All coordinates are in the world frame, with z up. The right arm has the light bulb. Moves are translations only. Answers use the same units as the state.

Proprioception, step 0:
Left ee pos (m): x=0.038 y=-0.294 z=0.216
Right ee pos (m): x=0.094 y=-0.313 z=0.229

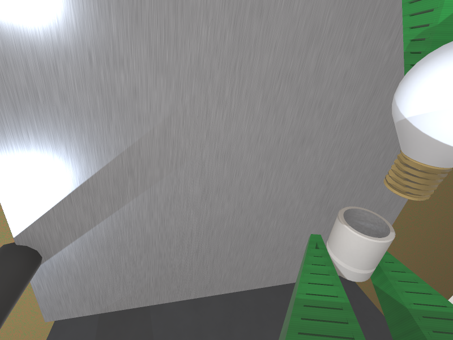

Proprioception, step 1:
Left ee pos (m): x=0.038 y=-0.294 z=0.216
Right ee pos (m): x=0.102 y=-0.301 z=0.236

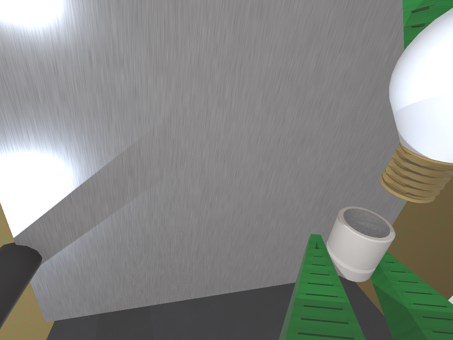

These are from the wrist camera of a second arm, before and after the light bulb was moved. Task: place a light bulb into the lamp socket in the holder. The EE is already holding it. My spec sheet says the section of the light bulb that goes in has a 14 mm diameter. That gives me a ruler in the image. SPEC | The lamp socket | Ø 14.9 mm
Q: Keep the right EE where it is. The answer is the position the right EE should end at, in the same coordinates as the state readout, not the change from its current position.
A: x=0.102 y=-0.301 z=0.236
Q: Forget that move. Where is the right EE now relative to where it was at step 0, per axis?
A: x=0.008 y=0.012 z=0.007
